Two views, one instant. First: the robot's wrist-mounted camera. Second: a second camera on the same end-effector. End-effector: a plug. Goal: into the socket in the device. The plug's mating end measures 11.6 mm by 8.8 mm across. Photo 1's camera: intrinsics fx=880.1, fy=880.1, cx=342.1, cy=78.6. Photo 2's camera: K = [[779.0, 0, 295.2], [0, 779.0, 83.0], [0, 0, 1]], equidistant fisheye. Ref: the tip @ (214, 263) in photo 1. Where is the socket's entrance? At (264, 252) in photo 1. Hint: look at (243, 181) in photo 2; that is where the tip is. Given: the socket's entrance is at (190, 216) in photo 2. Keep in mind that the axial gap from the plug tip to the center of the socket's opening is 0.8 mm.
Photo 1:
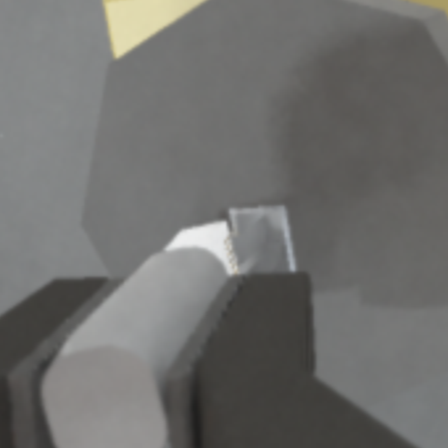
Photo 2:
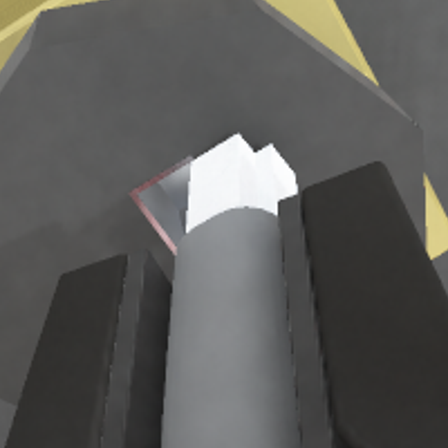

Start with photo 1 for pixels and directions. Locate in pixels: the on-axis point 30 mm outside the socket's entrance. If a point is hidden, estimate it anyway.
(170, 341)
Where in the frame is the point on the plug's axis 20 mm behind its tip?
(178, 311)
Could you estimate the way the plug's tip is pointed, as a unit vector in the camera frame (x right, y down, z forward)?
[0.08, -0.09, 0.99]
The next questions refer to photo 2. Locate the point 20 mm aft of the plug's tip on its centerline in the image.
(247, 294)
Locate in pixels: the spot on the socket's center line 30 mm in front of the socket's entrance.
(232, 378)
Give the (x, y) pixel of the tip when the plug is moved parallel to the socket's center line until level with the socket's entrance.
(242, 178)
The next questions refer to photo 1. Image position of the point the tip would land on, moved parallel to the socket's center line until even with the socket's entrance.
(216, 261)
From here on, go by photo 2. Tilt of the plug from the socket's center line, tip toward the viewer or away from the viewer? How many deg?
4.5° toward
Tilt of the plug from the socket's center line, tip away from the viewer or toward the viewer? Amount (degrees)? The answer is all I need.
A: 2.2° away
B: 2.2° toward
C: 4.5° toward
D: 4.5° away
C
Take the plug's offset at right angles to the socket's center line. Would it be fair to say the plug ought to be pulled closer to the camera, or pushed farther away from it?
pushed
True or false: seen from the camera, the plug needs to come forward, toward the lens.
False
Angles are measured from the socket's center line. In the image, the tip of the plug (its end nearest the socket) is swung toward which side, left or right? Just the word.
right
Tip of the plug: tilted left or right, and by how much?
Right by 10.7°
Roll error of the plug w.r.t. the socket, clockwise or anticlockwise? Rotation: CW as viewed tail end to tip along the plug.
Anticlockwise
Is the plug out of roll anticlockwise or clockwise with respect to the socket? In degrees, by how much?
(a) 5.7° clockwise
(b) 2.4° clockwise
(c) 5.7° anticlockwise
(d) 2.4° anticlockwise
c
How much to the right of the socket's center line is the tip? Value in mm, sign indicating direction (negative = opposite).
7
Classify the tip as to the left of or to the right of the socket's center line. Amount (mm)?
7 mm right
